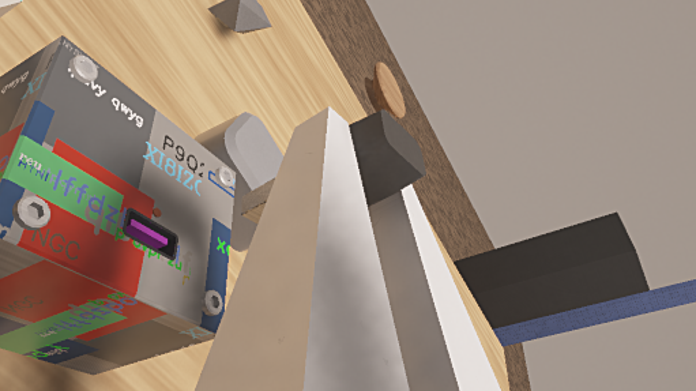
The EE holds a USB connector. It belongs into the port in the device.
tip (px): (263, 218)
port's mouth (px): (152, 234)
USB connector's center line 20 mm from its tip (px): (344, 174)
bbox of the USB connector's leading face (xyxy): [240, 196, 284, 240]
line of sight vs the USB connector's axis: 55 degrees
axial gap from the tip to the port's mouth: 21.8 mm
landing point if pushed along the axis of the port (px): (179, 251)
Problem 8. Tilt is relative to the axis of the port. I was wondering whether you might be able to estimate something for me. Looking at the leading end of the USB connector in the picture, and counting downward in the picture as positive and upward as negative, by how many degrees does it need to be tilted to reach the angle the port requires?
-6°
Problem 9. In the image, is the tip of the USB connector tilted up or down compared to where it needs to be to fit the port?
down
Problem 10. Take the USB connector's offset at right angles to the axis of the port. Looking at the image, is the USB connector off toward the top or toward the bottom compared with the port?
It's off toward the bottom of the image.
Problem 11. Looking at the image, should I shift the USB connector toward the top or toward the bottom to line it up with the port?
Shift it toward the top of the image.
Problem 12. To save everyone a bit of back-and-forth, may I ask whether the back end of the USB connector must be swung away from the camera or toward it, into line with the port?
Away
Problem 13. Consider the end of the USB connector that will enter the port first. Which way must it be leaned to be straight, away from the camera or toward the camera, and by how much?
Toward the camera, 4°
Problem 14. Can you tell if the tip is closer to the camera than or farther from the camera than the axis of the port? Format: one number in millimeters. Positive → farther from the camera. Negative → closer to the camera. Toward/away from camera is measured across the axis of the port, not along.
5.6
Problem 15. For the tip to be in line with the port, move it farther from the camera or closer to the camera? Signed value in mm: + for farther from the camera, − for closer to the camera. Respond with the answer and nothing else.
-5.6
